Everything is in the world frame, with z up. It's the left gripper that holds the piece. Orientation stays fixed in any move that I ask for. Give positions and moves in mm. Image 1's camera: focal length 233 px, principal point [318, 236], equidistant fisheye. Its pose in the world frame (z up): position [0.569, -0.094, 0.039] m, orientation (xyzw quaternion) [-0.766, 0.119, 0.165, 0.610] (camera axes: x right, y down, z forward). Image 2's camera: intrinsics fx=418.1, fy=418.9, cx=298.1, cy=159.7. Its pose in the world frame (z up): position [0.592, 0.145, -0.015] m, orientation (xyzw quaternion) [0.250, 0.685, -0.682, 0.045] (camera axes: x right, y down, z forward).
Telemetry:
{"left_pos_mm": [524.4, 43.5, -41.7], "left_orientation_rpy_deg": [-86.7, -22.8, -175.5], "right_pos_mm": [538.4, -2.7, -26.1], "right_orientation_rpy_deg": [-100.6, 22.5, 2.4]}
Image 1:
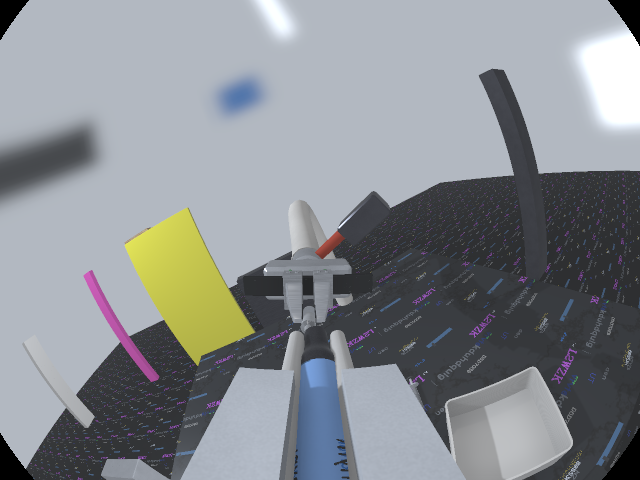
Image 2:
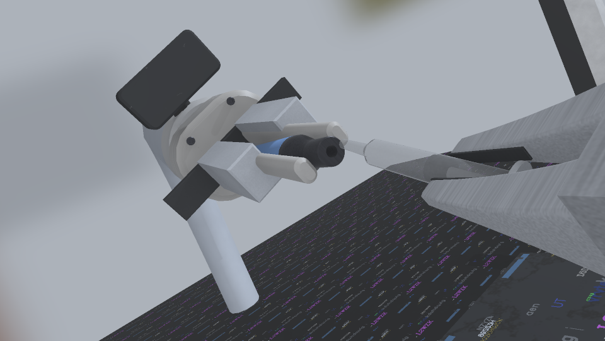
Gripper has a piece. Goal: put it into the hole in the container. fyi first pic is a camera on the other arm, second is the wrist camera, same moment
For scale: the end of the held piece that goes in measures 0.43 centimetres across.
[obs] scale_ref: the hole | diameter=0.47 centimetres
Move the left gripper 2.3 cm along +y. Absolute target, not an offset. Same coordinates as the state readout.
[524.4, 66.5, -41.7]
